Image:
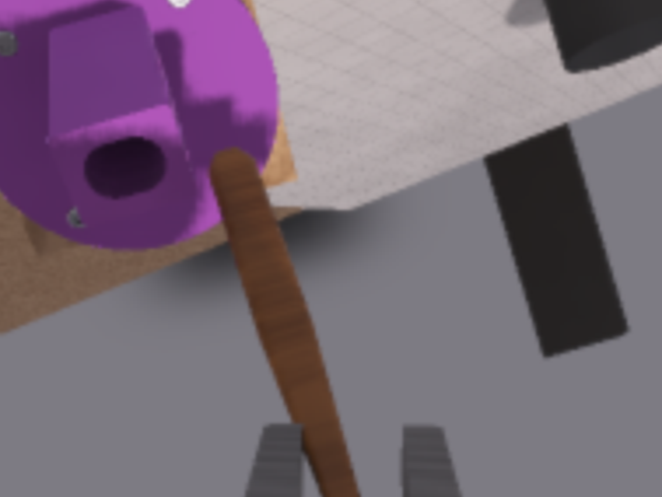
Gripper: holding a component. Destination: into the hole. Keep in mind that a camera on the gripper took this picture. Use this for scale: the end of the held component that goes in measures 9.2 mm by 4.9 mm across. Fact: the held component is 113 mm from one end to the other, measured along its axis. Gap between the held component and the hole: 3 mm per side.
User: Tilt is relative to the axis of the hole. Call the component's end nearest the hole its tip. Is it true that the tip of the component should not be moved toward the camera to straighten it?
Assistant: Yes

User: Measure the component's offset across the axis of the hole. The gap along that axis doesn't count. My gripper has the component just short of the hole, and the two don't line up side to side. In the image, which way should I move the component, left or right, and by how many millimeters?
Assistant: Left, 19.0 mm

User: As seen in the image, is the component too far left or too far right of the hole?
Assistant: Too far right

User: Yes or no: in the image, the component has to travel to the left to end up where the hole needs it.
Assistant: Yes
